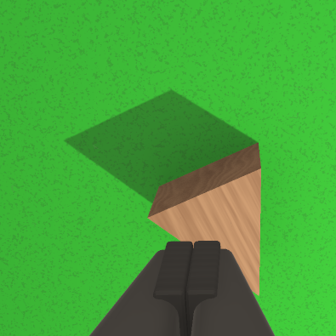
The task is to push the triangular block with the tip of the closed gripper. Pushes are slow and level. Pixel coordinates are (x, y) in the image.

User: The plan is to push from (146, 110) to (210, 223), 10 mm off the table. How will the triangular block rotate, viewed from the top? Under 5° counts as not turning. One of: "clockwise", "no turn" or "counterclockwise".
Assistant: counterclockwise
